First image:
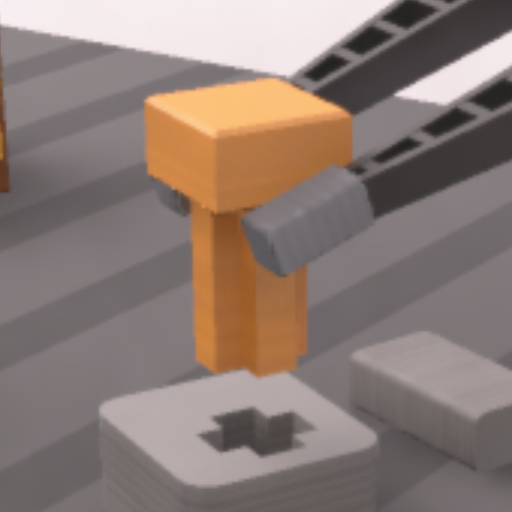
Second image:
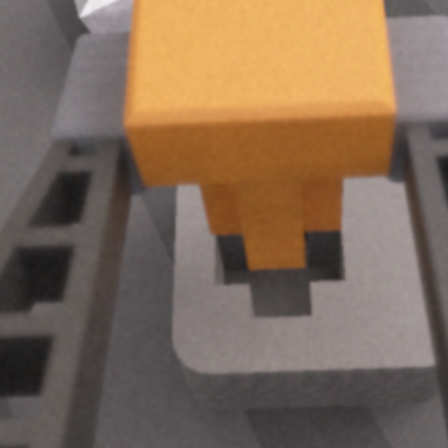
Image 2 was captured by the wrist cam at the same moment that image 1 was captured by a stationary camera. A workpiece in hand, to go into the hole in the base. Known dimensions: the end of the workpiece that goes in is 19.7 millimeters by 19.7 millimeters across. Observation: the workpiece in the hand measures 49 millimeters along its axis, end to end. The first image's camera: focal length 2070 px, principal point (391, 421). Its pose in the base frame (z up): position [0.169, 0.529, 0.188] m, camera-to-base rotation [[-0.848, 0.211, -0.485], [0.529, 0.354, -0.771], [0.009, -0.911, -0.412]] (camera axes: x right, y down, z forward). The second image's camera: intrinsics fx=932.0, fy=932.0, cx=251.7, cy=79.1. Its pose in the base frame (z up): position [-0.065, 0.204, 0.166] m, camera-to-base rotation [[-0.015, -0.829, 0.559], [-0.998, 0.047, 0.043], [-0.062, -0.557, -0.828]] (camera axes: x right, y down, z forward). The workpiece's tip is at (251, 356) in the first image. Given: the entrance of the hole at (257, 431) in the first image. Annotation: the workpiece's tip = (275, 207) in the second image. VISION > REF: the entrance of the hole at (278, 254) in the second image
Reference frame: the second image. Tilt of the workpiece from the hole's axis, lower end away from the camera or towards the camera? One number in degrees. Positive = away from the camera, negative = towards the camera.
0
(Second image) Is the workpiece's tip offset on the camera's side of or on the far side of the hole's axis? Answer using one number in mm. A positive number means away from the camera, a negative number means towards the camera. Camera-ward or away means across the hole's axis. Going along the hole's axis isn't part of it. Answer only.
1
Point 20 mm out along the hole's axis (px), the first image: (255, 335)
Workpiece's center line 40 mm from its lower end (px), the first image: (247, 152)
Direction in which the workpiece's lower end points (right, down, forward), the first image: [-0.01, 0.91, 0.41]
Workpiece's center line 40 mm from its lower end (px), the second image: (260, 56)
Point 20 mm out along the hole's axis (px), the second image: (273, 200)
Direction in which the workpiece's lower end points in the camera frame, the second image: [0.06, 0.56, 0.83]
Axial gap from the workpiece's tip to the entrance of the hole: 16 mm
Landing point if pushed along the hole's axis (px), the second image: (279, 249)
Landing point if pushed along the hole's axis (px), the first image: (253, 432)
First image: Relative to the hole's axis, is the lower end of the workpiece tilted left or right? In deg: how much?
0 degrees
